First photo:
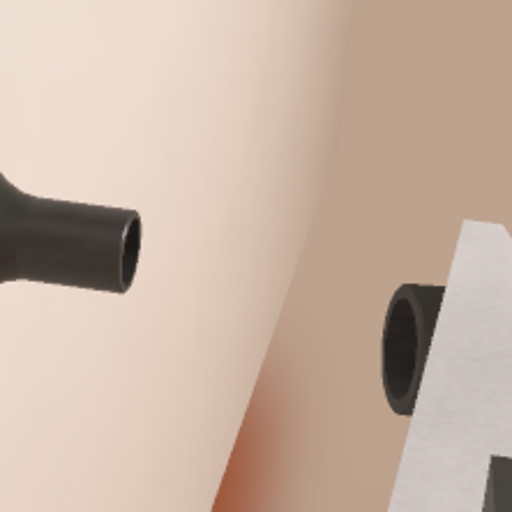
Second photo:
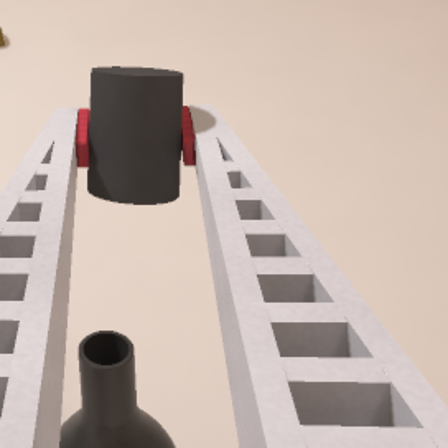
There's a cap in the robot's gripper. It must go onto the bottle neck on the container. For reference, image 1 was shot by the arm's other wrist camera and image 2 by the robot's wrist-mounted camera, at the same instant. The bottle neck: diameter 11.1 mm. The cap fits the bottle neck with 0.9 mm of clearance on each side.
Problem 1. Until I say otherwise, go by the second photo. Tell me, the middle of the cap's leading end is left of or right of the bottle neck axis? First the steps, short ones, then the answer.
Leading end at (132,193), bottle neck at (106,348)
Gap along the axis ≈ 36.4 mm
Pushed straight on, it lands at (140,361)
Its miss has a component of 33.8 px right
Scale that way ≈ 5.17 px/mm
Offset = 33.8 / 5.17 = 6.5 mm
Final answer: Right

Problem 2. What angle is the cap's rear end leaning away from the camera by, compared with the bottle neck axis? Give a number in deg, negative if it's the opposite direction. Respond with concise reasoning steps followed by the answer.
If it were straight, the cap would be seen about 59° from end-on
It's seen about 77° from end-on
Its rear end leans 77 - 59 = 18° farther from the camera, so its leading end points closer to the camera
Final answer: 18

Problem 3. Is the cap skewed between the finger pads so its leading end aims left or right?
Left

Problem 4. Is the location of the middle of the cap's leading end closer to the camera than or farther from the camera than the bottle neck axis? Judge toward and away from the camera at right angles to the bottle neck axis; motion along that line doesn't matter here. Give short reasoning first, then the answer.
The second photo: leading end at (132,193), bottle neck at (106,348)
The first photo: leading end at (400,348), bottle neck at (131,252)
Let g be the gap along the axis, d the offset away from the second photo's camera, and s the offset to the right in the second photo
s ≈ 6.5 mm
In the second photo it looks 25.4 mm out along the axis: 0.77 g + 0.64 d - 0.01 s = 25.4
In the first photo it looks 35.4 mm out along the axis: 0.98 g + 0.2 d + 0.09 s = 35.4
Solving: g = 36.3 mm, d = -3.9 mm
Final answer: Closer

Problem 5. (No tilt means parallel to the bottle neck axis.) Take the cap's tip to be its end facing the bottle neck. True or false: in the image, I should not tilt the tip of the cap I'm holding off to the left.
True

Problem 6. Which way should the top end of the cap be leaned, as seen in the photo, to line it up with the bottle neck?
Left

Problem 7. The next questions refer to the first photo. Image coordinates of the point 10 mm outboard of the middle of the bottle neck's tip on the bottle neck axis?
(205,262)

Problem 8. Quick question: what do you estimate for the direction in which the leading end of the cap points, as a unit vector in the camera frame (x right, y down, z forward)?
[-0.97, -0.11, -0.22]

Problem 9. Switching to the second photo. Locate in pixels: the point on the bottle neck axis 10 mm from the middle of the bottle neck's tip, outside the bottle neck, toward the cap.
(103,305)

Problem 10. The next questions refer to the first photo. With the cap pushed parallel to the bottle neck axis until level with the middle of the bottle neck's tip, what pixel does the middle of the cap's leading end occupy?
(121,309)
